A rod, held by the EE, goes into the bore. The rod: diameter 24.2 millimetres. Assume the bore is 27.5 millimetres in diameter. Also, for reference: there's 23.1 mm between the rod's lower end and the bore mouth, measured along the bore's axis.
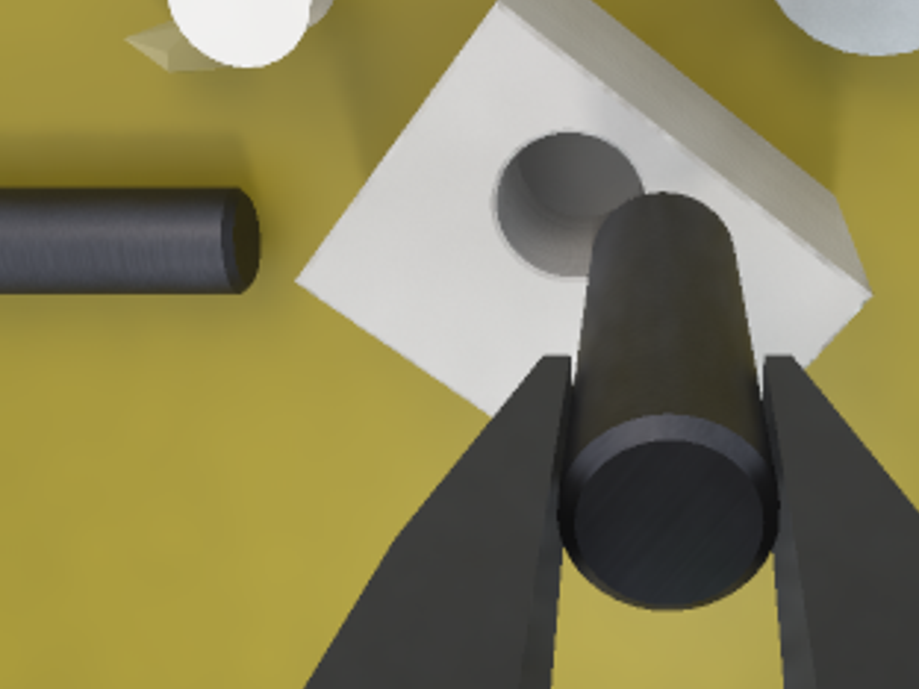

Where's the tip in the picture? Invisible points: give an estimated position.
(663, 258)

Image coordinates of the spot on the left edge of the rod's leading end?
(603, 252)

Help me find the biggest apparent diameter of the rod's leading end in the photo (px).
120

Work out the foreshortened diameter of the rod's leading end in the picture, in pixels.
114

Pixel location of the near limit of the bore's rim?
(578, 134)

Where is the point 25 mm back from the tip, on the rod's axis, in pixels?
(664, 310)

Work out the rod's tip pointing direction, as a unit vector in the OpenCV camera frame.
[-0.01, -0.40, 0.92]

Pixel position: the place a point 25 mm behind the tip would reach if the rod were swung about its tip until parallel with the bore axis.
(662, 313)

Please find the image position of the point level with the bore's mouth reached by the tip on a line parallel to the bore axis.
(663, 217)

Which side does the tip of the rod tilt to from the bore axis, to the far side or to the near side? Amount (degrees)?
1.2° to the far side
